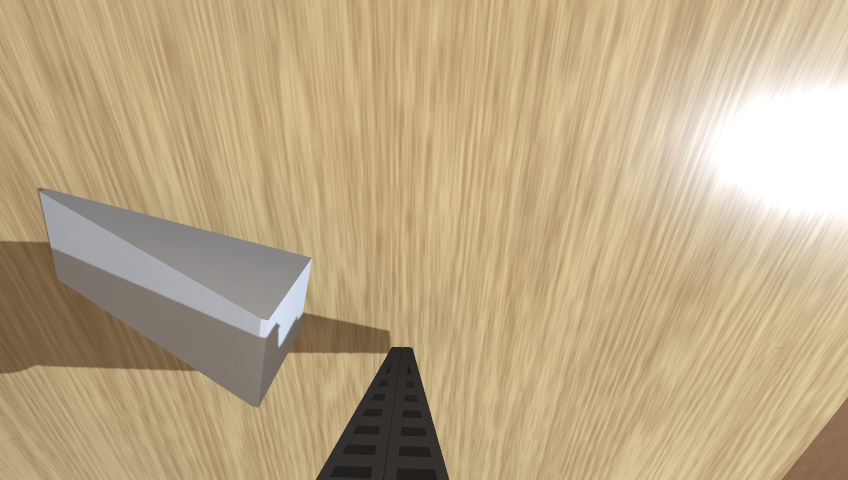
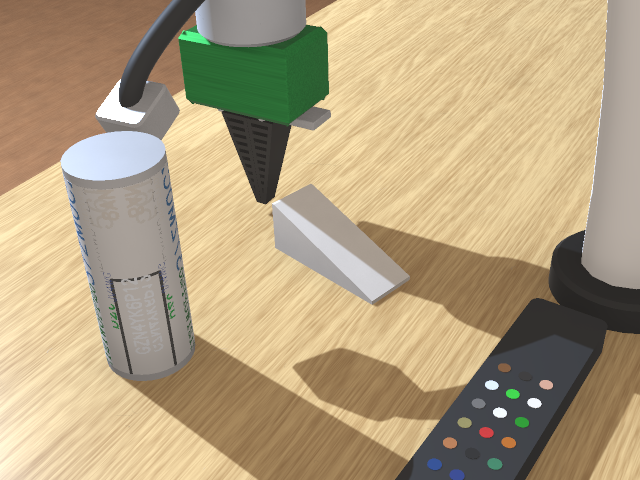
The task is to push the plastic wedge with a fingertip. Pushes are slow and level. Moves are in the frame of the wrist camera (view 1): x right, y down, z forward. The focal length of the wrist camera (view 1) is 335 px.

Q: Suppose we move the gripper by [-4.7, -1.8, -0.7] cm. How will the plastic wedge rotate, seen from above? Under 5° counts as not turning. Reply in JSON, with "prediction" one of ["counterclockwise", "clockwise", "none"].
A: {"prediction": "none"}
